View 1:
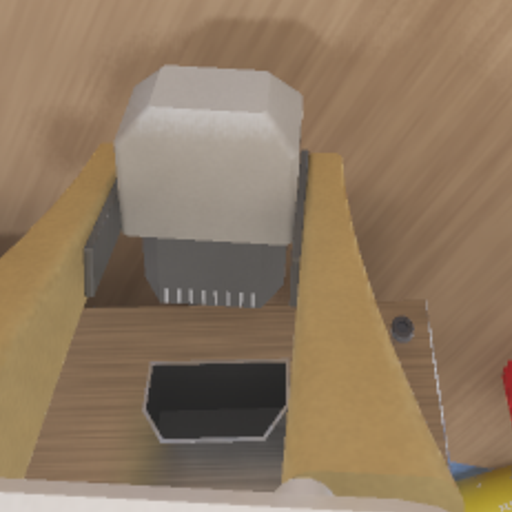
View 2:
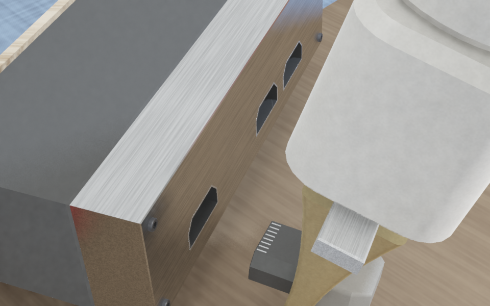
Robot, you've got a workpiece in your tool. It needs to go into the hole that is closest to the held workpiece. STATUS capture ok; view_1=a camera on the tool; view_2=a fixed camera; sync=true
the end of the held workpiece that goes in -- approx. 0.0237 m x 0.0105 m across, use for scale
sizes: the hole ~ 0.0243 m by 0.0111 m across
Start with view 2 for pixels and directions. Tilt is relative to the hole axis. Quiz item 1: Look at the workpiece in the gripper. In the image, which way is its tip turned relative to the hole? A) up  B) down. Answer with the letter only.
A
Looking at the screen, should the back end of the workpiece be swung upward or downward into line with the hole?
upward
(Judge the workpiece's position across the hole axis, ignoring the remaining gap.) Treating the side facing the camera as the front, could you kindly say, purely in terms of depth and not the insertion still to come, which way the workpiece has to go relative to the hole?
Toward the front
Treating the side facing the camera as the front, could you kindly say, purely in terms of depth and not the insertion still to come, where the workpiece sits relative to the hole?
Behind it
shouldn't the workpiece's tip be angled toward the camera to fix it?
no
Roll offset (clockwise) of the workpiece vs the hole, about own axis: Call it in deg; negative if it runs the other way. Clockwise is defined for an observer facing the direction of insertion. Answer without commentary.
4
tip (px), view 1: [215, 275]
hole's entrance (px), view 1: [216, 399]
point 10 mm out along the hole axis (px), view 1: [213, 370]
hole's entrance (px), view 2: [203, 213]
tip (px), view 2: [261, 246]
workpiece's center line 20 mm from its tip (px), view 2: [315, 264]
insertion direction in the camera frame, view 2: [-0.93, -0.21, 0.30]
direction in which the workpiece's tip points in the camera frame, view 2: [-0.92, -0.30, 0.25]
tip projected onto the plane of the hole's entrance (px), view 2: [205, 231]
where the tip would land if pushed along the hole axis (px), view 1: [220, 342]
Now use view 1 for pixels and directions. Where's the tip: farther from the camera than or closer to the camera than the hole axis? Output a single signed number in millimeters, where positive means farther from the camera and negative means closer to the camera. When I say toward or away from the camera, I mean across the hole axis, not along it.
9
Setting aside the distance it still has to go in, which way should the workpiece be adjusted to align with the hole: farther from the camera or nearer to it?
Nearer
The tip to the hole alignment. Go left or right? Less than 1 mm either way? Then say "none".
left
